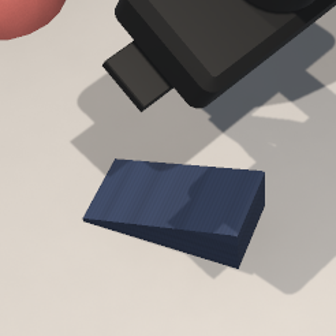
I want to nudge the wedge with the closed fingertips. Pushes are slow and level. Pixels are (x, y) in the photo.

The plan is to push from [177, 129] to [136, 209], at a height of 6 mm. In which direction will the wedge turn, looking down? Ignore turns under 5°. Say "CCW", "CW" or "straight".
CCW

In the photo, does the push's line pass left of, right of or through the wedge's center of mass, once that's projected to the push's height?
Left of it

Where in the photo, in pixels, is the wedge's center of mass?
[194, 208]

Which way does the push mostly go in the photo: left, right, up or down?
down
